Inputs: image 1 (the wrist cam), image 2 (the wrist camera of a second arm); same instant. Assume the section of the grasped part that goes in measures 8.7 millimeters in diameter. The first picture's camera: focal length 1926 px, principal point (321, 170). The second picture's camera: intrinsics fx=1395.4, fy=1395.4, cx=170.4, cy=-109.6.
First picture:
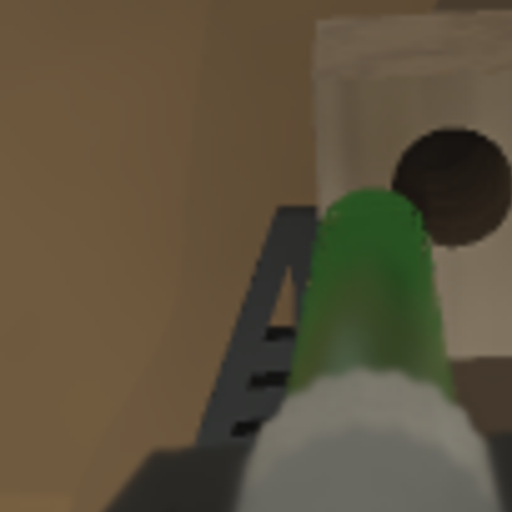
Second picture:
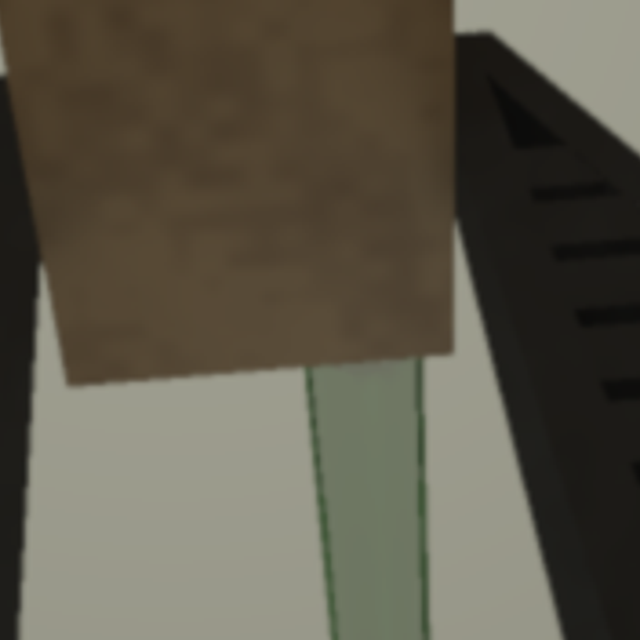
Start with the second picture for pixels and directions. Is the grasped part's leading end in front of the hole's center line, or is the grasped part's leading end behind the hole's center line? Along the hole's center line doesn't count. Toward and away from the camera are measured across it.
In front
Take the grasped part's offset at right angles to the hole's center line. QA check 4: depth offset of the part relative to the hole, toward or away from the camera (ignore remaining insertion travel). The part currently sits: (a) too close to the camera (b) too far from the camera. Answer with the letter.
a
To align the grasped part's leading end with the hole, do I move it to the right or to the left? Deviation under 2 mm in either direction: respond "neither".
Left
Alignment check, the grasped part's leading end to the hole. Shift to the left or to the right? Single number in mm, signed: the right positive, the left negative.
-7
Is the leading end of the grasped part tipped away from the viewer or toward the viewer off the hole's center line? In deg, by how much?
Toward, 4°
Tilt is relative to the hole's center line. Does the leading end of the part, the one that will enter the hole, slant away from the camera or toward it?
toward
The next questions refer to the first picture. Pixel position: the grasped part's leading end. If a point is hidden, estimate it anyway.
(372, 241)
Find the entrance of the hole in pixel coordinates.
(453, 187)
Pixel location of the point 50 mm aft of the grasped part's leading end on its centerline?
(370, 409)
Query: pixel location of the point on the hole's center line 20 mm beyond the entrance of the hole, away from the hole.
(469, 244)
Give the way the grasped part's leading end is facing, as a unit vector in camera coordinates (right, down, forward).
[0.03, -0.13, 0.99]
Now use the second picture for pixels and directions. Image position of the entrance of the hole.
(252, 205)
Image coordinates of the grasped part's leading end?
(361, 329)
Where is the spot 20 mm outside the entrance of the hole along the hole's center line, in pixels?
(271, 405)
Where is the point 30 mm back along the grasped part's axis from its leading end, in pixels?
(375, 568)
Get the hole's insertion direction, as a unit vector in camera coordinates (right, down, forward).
[-0.10, -0.87, -0.48]
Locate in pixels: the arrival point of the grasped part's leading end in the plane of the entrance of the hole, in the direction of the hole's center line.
(355, 211)
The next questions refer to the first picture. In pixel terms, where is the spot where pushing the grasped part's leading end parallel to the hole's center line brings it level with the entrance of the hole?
(369, 210)
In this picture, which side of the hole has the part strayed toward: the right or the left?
It has strayed toward the left.
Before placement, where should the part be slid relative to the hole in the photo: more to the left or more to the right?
It should be slid more to the right.
